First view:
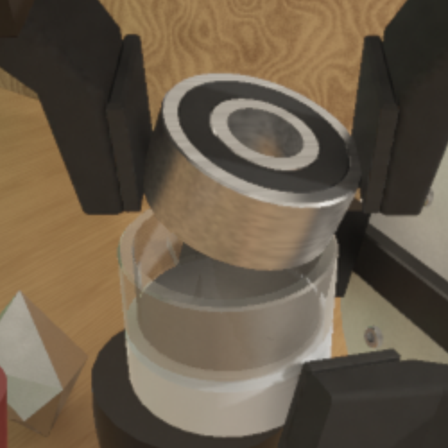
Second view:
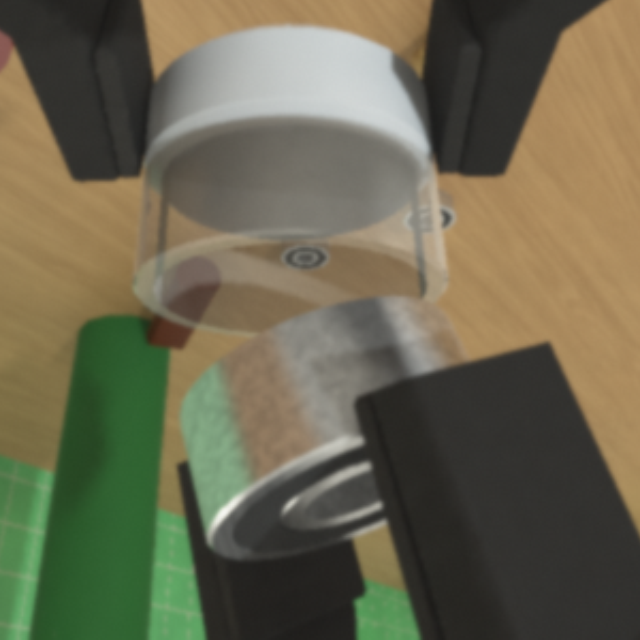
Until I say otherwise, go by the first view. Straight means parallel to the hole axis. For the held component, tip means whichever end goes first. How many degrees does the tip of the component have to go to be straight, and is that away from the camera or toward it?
11°, toward the camera
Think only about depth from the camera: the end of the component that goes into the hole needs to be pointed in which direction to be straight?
Toward the camera
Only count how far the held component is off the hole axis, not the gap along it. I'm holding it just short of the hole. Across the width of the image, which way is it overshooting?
To the right.
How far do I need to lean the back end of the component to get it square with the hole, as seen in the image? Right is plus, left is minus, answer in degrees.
-18°
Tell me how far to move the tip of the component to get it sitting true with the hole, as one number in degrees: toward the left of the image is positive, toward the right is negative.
-18°
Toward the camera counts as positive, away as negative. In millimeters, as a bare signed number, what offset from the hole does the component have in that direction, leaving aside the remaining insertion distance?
2.1
